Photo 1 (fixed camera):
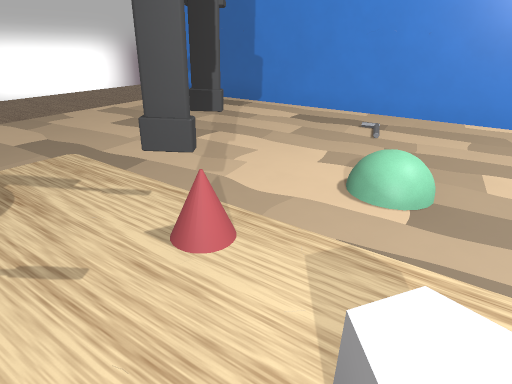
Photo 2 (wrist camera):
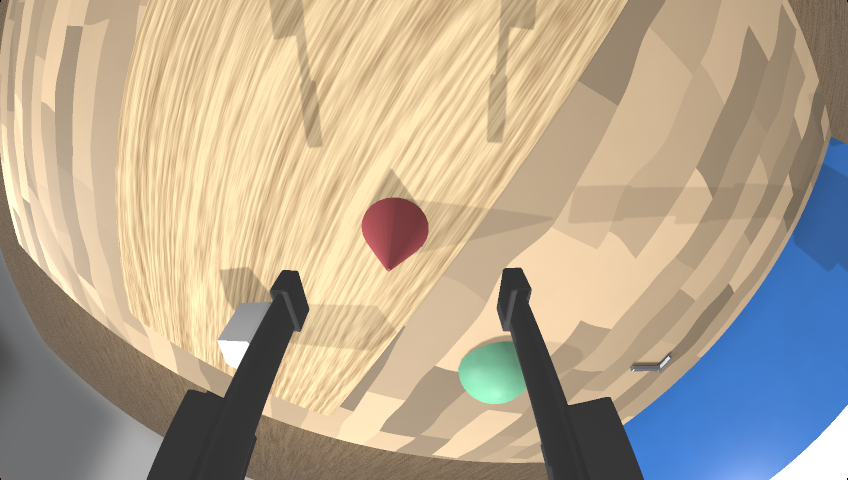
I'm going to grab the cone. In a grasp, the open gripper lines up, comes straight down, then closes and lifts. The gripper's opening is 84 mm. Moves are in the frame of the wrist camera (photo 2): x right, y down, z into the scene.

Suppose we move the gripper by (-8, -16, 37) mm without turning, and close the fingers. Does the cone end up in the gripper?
Yes.
